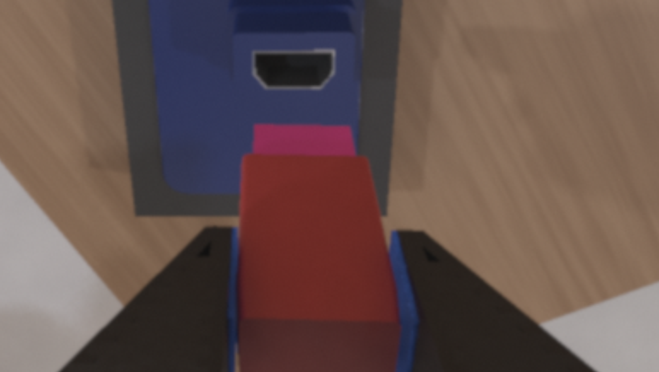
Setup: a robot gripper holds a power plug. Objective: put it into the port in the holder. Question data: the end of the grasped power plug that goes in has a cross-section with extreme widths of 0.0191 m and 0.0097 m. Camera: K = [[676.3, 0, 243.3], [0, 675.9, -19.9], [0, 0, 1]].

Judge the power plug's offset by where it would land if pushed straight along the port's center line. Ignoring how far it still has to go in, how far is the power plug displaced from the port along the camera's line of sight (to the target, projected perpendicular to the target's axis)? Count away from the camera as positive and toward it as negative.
-3.6 mm
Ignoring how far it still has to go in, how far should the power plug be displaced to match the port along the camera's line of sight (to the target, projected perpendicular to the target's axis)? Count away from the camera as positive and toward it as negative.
+3.6 mm
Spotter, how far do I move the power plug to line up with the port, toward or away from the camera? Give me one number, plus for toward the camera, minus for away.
-3.6 mm
